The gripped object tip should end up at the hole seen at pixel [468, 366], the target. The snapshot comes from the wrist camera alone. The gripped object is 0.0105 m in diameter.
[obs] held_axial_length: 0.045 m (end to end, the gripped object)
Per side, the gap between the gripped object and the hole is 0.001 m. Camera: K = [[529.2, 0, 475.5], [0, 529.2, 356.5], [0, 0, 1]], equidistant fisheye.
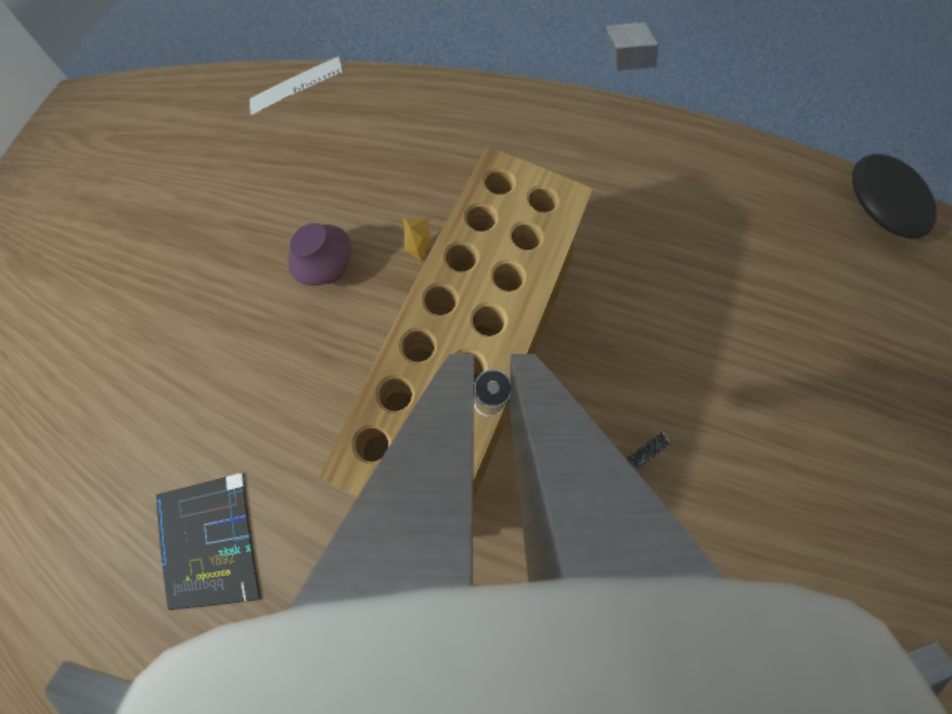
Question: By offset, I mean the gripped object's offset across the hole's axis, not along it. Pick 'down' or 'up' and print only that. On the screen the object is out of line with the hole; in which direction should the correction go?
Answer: up
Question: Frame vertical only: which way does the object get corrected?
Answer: Toward the top
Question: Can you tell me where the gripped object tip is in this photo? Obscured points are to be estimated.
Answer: (489, 402)
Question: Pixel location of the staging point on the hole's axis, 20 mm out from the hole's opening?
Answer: (471, 351)
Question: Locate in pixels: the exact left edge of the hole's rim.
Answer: (451, 366)
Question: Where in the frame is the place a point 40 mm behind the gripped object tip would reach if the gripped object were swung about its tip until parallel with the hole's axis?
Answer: (502, 374)
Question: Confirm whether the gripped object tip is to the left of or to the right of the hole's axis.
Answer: Right
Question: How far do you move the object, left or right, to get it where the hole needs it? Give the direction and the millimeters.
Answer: 7 mm left
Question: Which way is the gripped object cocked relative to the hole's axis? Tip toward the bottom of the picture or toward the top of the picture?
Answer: Up
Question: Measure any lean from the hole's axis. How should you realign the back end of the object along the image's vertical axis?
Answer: Tilt it up
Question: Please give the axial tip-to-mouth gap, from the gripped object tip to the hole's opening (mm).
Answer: 11 mm
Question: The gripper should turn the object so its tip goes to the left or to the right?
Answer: So the tip goes to the left.
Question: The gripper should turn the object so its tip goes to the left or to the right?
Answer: So the tip goes to the left.
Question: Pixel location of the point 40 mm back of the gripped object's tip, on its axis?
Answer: (492, 389)
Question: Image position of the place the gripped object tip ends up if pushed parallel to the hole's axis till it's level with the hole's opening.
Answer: (486, 407)
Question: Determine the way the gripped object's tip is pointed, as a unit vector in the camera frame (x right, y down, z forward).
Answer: [0.00, 0.17, 0.99]
